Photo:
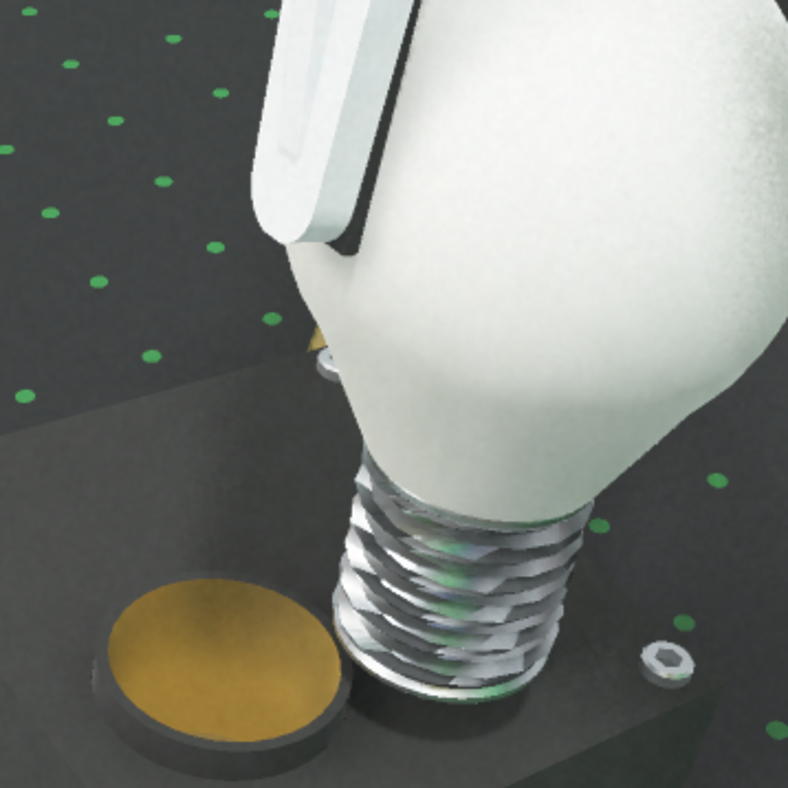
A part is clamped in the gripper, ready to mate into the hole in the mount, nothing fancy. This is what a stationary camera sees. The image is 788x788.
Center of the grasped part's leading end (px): [439, 633]
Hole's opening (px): [225, 656]
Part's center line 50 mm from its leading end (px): [532, 249]
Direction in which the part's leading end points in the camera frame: [-0.16, 0.79, 0.59]
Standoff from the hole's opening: 0.4 cm
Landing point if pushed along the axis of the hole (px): [432, 660]
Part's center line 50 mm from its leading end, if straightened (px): [540, 261]

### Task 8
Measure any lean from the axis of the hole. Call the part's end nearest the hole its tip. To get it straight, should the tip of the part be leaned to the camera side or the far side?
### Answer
Lean it 2° to the far side.

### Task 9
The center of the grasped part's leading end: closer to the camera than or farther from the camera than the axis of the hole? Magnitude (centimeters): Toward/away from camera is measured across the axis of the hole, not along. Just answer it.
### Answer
Farther, 0.7 cm

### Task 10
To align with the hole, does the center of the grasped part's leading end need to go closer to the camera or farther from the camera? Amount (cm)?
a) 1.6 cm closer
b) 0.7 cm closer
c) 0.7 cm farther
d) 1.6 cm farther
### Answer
b

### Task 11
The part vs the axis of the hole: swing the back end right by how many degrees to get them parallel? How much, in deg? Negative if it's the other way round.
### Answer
1

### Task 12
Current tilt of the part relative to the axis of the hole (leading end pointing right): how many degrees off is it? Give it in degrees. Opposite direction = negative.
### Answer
1
